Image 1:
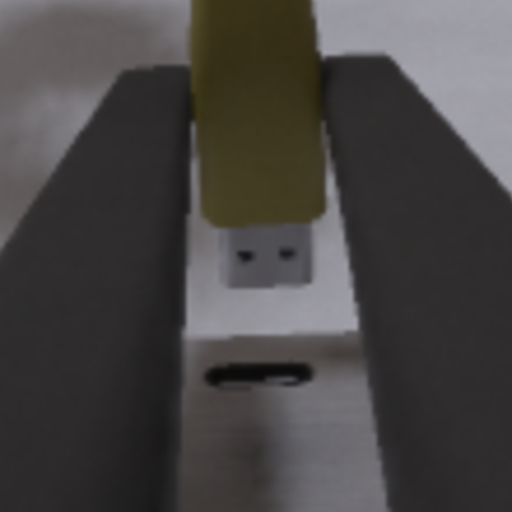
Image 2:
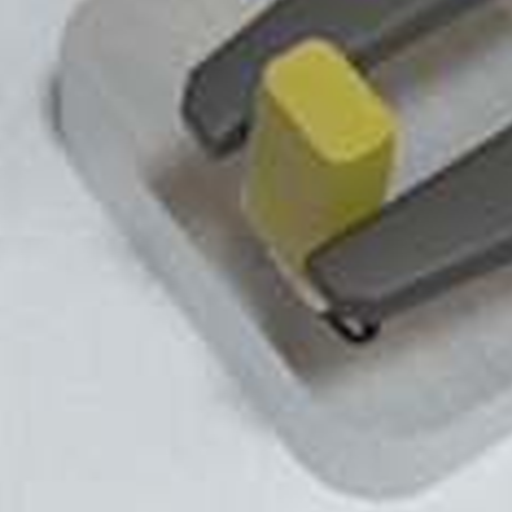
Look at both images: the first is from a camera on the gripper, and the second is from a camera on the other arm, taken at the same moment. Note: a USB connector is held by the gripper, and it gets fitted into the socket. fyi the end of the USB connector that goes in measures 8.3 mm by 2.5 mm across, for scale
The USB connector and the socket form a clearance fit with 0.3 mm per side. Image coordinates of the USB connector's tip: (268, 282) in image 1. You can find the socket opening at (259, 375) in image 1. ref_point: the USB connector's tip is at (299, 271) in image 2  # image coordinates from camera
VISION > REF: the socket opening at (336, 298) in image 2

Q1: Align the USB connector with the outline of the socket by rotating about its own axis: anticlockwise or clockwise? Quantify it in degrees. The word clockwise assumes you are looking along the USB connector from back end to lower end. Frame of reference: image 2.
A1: 0.0°

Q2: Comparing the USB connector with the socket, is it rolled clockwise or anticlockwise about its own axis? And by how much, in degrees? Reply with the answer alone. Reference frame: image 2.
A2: 0.0°

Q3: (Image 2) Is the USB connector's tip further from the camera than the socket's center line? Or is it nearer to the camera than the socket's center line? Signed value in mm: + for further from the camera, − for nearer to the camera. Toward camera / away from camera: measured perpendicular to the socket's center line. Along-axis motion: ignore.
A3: -2.0

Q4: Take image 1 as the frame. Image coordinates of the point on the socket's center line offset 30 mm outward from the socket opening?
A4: (248, 58)

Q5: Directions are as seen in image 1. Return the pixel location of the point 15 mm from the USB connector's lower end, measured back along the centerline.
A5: (259, 126)

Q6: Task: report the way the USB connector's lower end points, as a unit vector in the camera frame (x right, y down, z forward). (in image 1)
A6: [0.06, 0.98, 0.19]

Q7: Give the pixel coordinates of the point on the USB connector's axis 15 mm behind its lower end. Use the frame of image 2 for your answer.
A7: (313, 188)

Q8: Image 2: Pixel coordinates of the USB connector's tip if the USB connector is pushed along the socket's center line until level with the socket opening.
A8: (292, 310)

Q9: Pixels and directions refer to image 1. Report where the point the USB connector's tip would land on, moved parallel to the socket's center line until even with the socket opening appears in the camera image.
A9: (270, 353)

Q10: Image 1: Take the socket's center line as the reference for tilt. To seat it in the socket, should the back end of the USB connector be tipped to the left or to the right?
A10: right

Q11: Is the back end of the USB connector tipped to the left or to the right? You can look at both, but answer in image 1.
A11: left
